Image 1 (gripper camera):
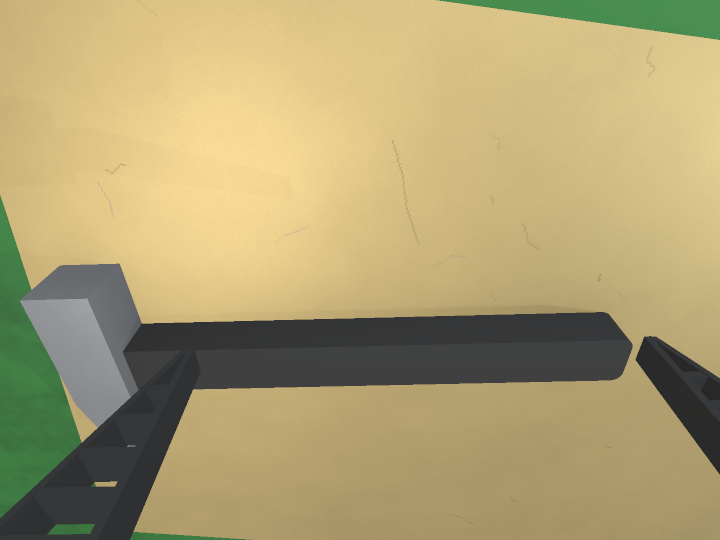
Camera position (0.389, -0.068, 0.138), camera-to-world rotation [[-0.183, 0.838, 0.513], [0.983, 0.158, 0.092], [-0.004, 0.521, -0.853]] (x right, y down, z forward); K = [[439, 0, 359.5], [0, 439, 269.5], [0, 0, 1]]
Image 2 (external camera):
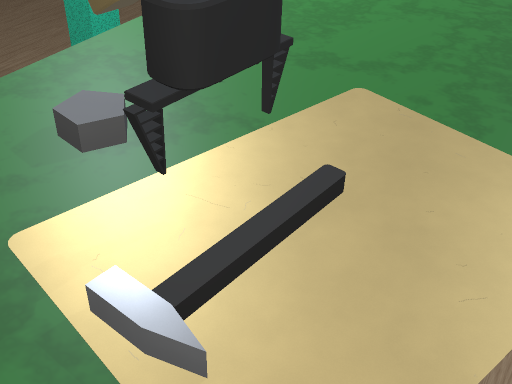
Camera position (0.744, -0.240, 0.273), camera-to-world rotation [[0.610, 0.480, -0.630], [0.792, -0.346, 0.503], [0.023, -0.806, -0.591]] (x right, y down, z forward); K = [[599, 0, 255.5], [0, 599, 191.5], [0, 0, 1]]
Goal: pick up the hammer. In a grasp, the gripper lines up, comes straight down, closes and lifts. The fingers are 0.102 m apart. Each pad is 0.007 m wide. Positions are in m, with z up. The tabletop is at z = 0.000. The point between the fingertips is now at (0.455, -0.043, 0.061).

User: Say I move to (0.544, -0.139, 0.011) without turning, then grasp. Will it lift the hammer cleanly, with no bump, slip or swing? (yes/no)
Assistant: yes

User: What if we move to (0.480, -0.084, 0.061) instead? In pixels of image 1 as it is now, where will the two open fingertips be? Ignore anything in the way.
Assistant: (36, 410) and (438, 400)

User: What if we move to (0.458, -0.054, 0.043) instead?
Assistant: (178, 315) and (558, 305)

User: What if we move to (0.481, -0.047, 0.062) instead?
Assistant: (183, 433) and (578, 424)

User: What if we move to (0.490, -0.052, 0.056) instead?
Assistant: (171, 434) and (535, 427)

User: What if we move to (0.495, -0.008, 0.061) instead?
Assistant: (324, 478) and (684, 471)

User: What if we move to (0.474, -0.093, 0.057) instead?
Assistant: (1, 378) and (404, 368)

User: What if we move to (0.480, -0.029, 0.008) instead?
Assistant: (283, 316) and (562, 308)
